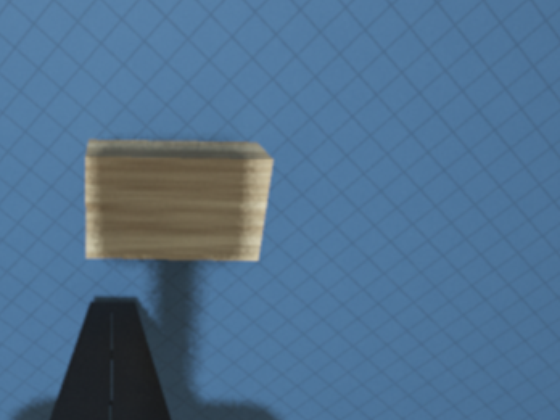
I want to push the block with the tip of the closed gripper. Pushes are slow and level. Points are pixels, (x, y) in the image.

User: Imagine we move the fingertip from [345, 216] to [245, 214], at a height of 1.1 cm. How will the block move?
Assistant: It slides along with almost no turn.
